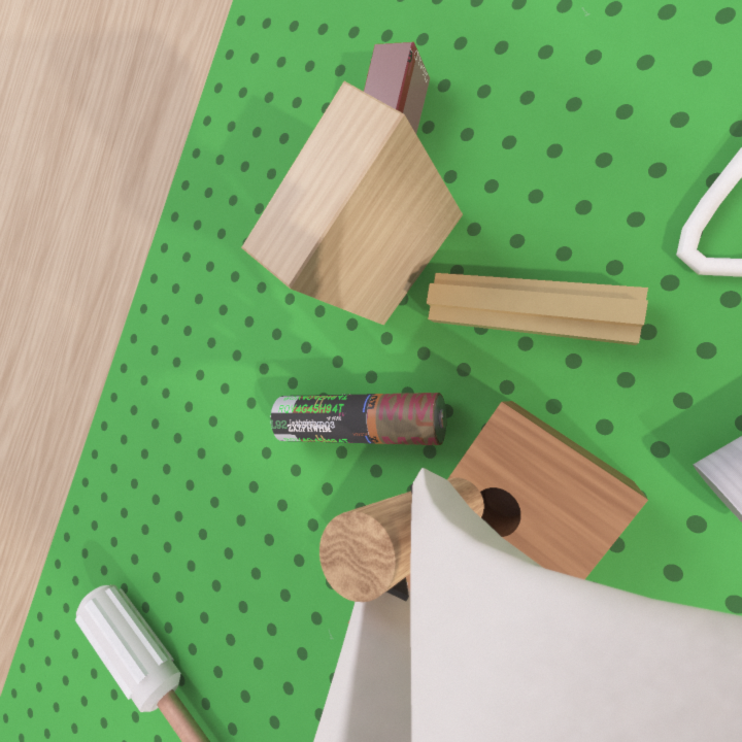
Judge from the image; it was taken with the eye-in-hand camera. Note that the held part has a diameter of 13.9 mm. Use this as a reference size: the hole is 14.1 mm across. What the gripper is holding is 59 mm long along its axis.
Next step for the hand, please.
Swing the held part's back end 3.3° right and 3.6° down in the image, pivoting on its leading end. Shift the held part 8.5 mm right and 3.8 mm down in the image. Then slide it straight in.
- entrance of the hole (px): (495, 512)
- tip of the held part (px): (458, 503)
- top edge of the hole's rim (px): (495, 487)
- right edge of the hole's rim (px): (521, 514)
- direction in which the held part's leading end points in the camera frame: [0.45, 0.12, 0.88]
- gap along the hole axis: 9.9 mm
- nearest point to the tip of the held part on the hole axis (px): (490, 520)
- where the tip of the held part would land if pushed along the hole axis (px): (465, 496)
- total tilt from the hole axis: 4.9°
